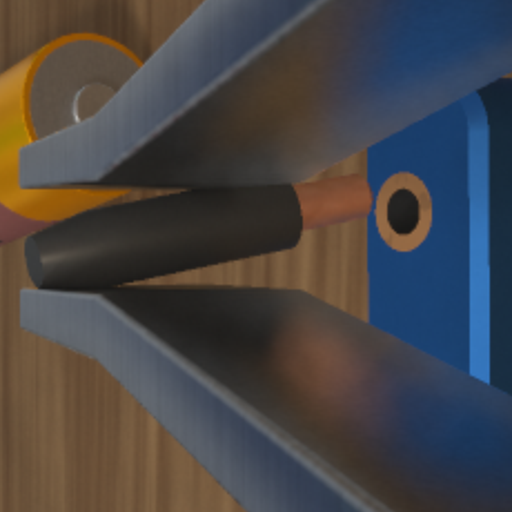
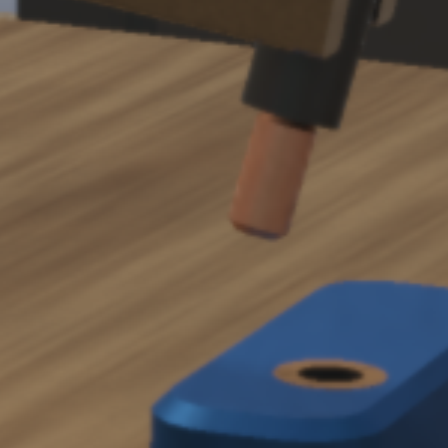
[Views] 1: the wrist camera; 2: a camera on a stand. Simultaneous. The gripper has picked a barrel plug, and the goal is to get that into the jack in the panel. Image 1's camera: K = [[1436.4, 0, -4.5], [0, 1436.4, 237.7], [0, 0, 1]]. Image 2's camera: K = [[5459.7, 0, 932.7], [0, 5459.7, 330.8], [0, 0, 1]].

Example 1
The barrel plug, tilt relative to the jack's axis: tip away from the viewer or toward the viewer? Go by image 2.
Toward

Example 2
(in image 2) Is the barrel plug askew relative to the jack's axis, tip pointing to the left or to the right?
Left

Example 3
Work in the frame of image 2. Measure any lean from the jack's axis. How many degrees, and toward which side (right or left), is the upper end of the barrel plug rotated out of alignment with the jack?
13.6° to the right
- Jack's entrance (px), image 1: (403, 211)
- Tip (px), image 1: (364, 194)
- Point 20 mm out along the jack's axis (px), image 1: (278, 212)
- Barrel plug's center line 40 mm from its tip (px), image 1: (52, 257)
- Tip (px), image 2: (255, 234)
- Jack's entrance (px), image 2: (330, 374)
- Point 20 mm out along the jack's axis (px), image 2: (339, 154)
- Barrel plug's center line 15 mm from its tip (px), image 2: (302, 71)
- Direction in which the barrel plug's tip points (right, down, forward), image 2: [-0.29, 0.95, 0.10]
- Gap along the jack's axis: 12.5 mm
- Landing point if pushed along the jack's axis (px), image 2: (250, 371)
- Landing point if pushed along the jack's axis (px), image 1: (442, 194)
